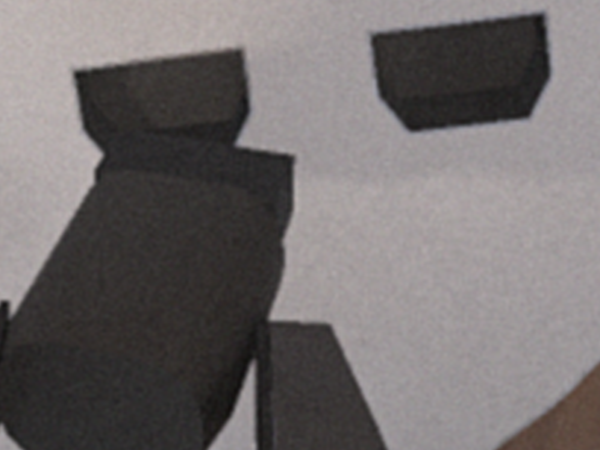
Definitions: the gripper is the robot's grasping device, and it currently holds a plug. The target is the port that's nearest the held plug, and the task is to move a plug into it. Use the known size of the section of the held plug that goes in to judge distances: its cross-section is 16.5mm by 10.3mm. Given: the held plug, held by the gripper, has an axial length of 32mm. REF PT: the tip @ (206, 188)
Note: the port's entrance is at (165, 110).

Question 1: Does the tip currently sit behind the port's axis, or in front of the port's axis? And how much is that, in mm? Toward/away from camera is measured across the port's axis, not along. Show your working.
Tip at (206, 188), port at (165, 110)
Gap along the axis ≈ 14.0 mm
Pushed straight in, it lands at (208, 124)
Its miss has a component of 10.9 px away from the viewer
Scale that way ≈ 9.25 px/mm
Offset = 10.9 / 9.25 = 1.2 mm
So: Behind, 1.2 mm

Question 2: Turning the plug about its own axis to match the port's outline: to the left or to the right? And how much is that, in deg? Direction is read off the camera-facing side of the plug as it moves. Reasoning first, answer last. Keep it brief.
Across its tip, its midline runs from (121, 174) to (294, 203)
Matched to the port, that would run from (122, 187) to (293, 189)
So it's rolled about 10° to the right
So: Left, 10°

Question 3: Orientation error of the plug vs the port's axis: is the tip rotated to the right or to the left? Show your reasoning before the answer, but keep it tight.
Tip at (206, 188)
30 mm back along its center line: (105, 396)
If it were straight, that would be at (200, 373)
The difference has a component of 92.7 px to the left
At about 13.29 px/mm, that's 92.7 / 13.29 = 7.0 mm
Its tail end leans asin(7.0 / 30) = 13° that way, so its tip points to the right
So: Right

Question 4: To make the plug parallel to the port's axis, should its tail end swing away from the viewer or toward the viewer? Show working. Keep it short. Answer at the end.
Tip at (206, 188)
30 mm back along its center line: (105, 396)
If it were straight, that would be at (200, 373)
The difference has a component of 38.5 px away from the viewer
At about 11.94 px/mm, that's 38.5 / 11.94 = 3.2 mm
Its tail end leans asin(3.2 / 30) = 6° that way, so its tip points toward the viewer
So: Toward

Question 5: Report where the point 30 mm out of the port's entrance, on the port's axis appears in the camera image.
(150, 259)

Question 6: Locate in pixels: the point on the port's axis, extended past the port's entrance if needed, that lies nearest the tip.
(159, 173)
